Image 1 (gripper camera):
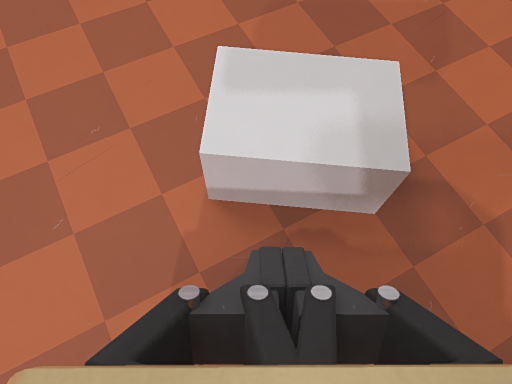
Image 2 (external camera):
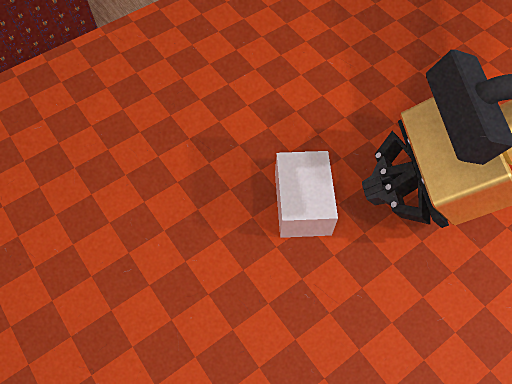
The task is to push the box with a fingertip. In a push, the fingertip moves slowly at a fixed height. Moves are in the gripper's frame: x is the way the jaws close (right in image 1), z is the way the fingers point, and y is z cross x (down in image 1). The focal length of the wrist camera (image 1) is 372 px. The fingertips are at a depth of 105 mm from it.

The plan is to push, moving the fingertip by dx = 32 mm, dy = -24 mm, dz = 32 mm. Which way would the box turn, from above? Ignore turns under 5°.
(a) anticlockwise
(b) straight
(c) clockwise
a
